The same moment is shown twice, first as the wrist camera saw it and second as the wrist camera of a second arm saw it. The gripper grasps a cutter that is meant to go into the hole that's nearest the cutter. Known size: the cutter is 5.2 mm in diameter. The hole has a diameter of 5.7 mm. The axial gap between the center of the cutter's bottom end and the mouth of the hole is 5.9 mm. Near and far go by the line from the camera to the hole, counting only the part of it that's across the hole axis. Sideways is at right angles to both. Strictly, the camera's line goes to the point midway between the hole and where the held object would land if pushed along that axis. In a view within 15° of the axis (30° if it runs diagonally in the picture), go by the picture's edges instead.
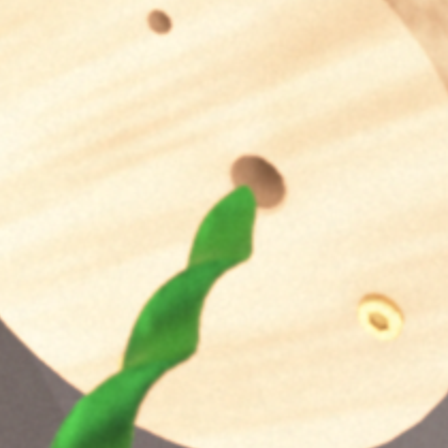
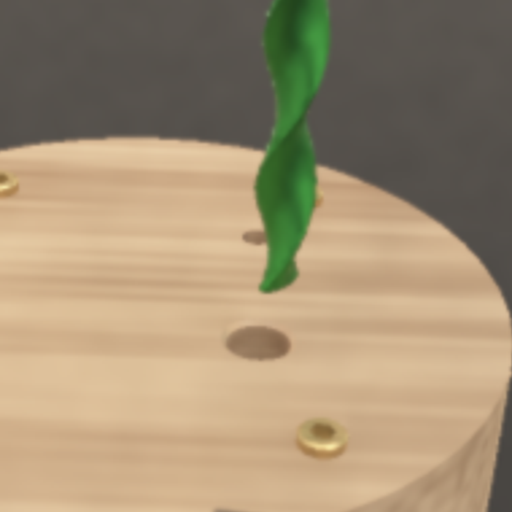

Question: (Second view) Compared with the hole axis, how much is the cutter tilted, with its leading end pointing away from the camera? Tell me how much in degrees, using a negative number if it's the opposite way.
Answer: 0
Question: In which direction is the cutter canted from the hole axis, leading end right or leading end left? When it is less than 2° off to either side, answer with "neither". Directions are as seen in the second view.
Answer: neither
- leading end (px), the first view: [245, 209]
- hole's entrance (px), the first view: [255, 183]
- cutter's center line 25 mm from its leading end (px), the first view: [130, 390]
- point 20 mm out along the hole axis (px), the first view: [176, 308]
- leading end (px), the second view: [278, 280]
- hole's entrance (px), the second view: [258, 339]
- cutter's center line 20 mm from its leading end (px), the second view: [294, 62]
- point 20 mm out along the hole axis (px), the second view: [272, 131]
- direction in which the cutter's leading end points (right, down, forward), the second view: [-0.02, 0.84, 0.54]
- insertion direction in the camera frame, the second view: [-0.02, 0.84, 0.54]
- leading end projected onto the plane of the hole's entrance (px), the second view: [274, 337]
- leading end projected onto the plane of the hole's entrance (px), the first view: [265, 177]
